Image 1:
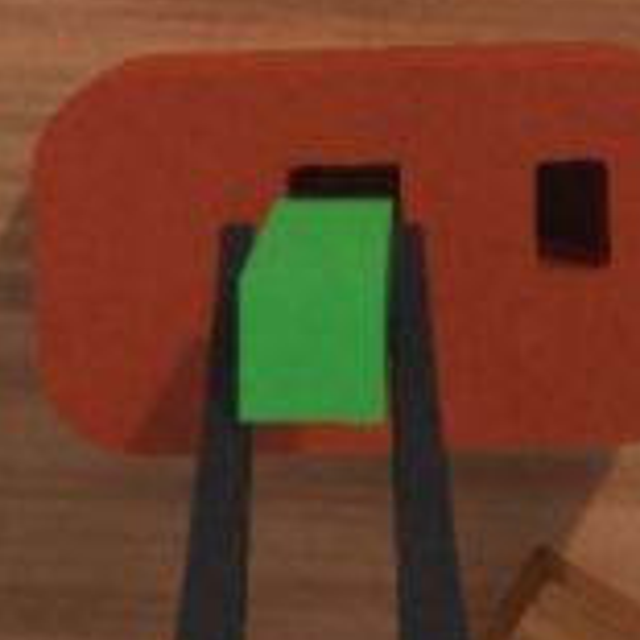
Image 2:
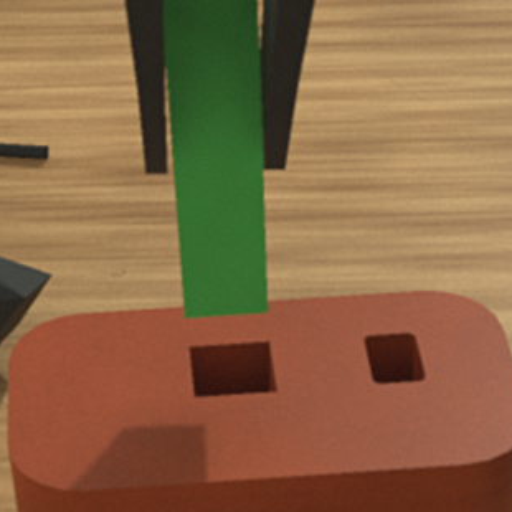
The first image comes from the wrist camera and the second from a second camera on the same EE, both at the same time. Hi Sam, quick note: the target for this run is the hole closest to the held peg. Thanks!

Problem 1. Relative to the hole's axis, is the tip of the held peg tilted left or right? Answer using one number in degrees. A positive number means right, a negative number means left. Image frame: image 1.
1
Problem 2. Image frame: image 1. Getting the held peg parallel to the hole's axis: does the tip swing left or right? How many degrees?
left, 1°
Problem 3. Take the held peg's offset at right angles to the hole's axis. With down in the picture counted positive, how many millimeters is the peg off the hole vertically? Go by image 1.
1.3 mm
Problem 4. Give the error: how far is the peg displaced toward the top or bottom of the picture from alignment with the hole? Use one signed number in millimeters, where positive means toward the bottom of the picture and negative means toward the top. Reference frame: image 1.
+1.3 mm
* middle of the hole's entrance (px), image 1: (345, 221)
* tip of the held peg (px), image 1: (334, 258)
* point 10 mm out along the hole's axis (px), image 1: (344, 238)
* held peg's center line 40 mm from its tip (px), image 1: (312, 346)
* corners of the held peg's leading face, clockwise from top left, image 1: (276, 200), (392, 200), (392, 315), (276, 315)
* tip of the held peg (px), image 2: (224, 290)
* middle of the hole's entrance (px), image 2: (232, 368)
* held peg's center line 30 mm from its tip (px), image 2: (210, 35)
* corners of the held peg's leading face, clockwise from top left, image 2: (182, 269), (263, 264), (268, 312), (184, 318)
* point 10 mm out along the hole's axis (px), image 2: (230, 297)
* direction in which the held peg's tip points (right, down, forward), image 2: [0.06, 0.69, 0.72]
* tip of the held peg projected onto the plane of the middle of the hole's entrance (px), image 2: (226, 376)
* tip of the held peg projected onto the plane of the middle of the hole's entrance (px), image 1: (336, 237)
